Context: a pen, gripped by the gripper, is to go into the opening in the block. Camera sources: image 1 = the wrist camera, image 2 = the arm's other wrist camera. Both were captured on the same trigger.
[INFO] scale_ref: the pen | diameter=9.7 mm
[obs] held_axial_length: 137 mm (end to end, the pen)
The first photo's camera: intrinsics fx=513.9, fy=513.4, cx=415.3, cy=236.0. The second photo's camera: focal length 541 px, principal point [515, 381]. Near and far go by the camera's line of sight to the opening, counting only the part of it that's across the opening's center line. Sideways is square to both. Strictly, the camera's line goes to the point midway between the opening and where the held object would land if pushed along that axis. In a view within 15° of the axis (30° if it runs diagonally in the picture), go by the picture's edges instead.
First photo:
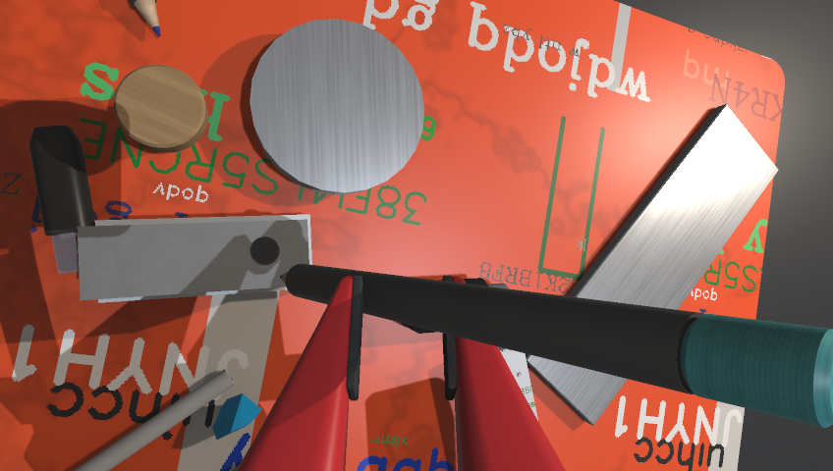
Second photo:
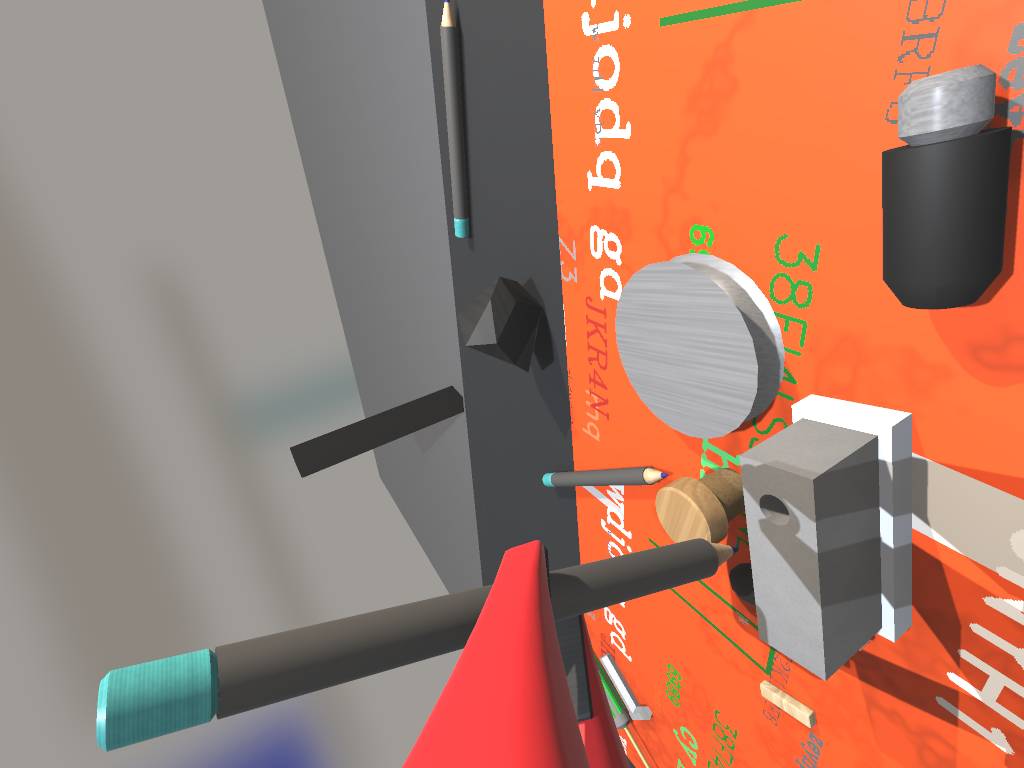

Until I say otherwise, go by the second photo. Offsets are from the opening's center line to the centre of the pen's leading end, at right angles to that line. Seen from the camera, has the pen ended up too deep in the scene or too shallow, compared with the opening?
Too shallow
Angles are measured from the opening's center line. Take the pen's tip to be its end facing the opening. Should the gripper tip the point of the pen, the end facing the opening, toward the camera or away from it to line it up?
Toward the camera
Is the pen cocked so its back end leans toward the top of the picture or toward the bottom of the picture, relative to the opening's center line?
Up
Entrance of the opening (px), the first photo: [264, 250]
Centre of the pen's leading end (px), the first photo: [281, 276]
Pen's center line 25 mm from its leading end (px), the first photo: [318, 283]
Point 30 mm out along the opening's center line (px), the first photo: [264, 251]
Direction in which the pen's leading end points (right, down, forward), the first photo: [-0.61, -0.01, 0.79]
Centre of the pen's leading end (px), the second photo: [736, 548]
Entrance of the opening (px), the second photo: [774, 509]
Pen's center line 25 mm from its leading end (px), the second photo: [673, 565]
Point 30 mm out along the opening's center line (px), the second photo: [706, 556]
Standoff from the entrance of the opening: 27 mm
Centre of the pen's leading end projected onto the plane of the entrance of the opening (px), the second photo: [797, 506]
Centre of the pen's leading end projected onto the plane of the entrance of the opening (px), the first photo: [279, 272]
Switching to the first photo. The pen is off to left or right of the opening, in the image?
Right
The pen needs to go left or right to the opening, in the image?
Left
